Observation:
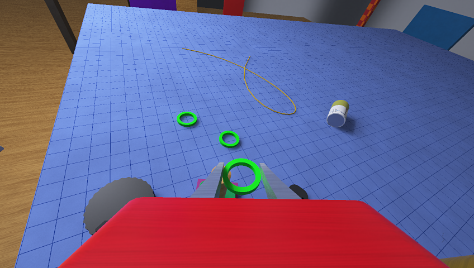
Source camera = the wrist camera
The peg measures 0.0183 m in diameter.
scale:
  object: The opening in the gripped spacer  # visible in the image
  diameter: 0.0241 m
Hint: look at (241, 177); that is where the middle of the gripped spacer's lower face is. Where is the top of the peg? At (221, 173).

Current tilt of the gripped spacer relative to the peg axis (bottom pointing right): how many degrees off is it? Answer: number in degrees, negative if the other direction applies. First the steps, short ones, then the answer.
Bottom at (241, 177)
10 mm back along its center line: (242, 170)
If it were straight, that would be at (243, 171)
The difference has a component of 1.8 px left
At about 1.22 px/mm, that's 1.8 / 1.22 = 1.5 mm
Its tail end leans asin(1.5 / 10) = 9° that way, so its bottom points right
=> 9
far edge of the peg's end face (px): (224, 165)
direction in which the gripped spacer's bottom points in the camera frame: [-0.03, 0.71, 0.70]
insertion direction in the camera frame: [-0.17, 0.67, 0.72]
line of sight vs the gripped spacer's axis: 31°
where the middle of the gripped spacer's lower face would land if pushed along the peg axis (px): (239, 181)
